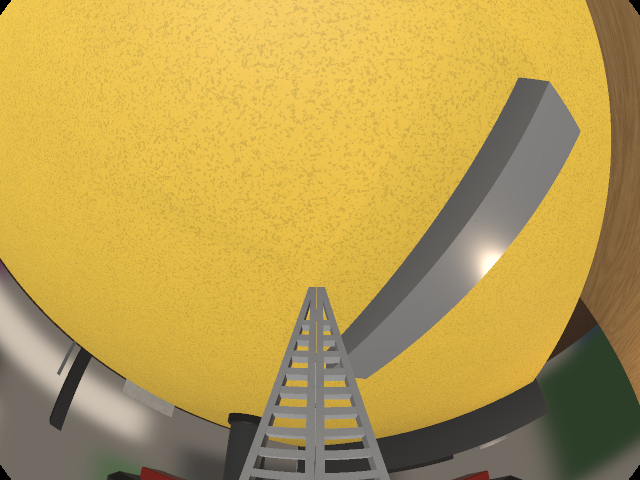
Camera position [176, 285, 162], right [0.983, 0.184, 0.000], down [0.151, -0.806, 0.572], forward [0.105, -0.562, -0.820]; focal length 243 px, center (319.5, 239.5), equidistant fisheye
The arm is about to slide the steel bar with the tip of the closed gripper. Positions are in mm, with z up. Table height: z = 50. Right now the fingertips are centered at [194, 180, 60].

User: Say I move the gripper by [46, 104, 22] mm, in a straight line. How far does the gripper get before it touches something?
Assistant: All the way

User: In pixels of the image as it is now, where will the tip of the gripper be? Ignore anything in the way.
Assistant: [484, 148]
